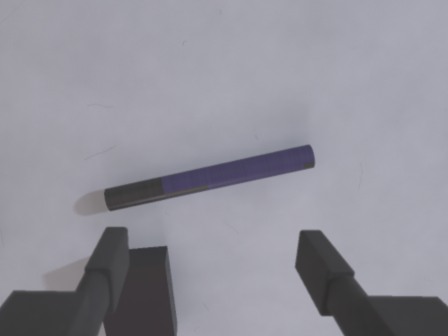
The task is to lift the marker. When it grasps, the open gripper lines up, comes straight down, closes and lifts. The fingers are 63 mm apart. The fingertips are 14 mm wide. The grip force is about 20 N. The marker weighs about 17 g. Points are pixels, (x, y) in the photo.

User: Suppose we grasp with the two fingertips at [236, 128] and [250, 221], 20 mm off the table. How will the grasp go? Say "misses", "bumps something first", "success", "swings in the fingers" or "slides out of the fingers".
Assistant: misses
